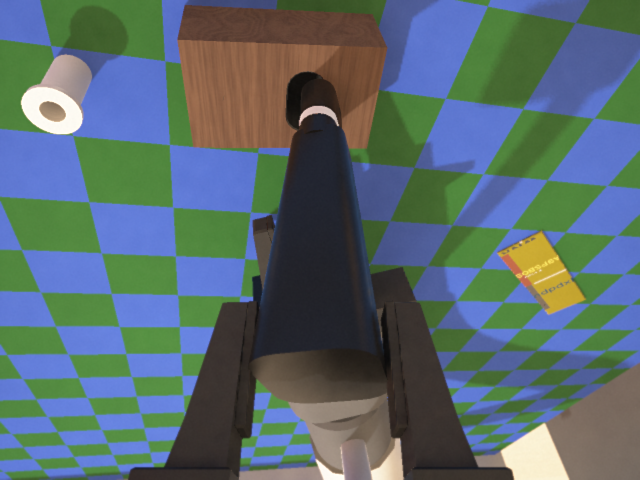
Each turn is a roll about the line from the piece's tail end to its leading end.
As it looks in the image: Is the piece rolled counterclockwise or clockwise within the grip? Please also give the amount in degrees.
counterclockwise, 13.5 degrees
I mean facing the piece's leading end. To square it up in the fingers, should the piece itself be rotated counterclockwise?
yes
